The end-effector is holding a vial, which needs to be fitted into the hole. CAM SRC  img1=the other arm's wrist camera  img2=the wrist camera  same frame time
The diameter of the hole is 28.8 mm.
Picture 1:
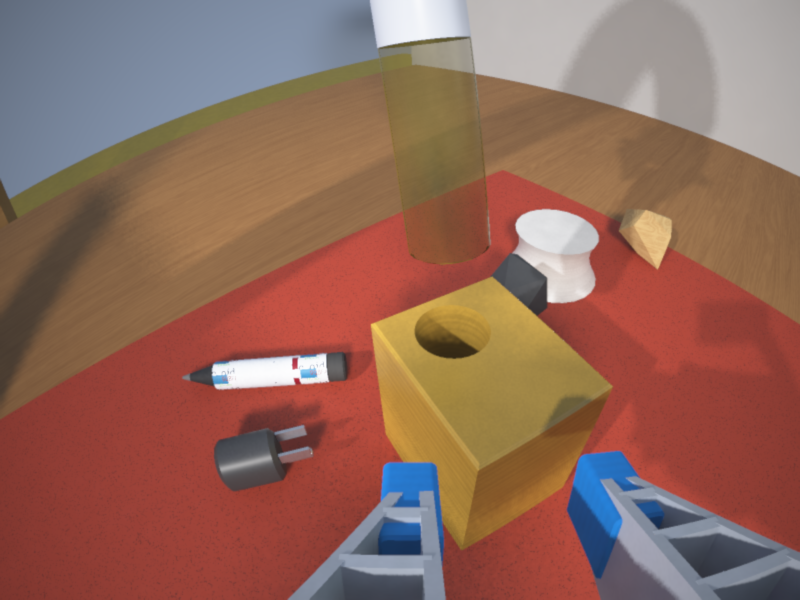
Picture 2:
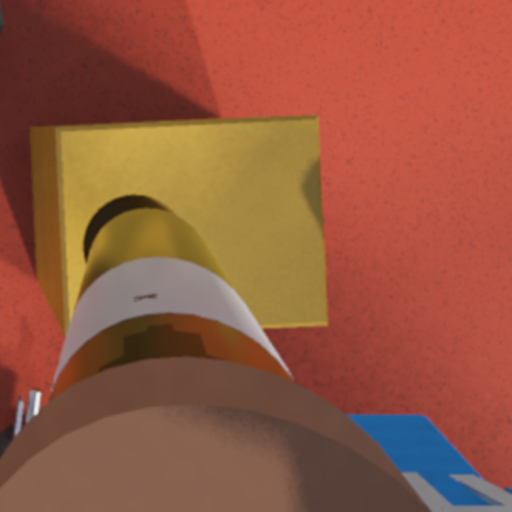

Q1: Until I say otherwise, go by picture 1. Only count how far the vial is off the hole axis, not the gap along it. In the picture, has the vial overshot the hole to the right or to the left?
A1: It has overshot to the left.
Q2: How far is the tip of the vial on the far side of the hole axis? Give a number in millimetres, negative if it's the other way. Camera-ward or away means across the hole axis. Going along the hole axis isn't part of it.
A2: 4.2
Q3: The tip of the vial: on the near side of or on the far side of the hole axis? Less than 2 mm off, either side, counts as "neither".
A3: far side
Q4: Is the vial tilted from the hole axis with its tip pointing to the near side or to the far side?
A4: near side
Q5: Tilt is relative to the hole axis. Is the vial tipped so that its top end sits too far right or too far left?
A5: left
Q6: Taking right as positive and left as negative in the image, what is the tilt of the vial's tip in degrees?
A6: 7°
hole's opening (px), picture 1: (452, 330)
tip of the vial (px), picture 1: (449, 248)
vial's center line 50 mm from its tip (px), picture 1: (431, 96)
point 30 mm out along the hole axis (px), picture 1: (455, 265)
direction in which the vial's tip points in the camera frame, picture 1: [0.14, 0.86, 0.50]
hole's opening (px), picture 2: (134, 246)
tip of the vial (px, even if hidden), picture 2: (148, 267)
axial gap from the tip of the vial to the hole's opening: 34.0 mm
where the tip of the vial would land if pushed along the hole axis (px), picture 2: (118, 244)
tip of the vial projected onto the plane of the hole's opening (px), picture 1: (447, 322)
